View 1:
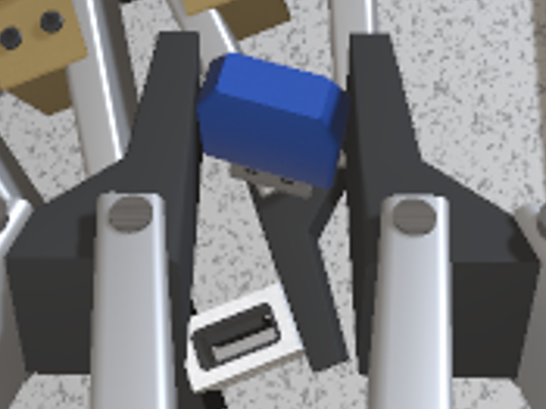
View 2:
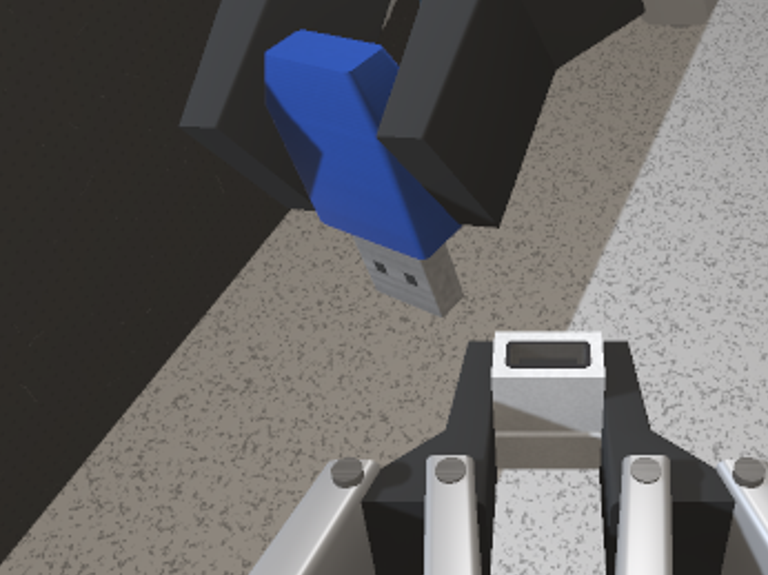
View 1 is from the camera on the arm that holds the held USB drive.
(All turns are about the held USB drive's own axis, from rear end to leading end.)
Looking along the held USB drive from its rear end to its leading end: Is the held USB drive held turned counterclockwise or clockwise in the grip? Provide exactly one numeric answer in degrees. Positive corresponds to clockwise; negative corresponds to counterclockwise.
15
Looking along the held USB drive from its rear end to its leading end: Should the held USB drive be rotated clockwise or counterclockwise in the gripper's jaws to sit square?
Counterclockwise
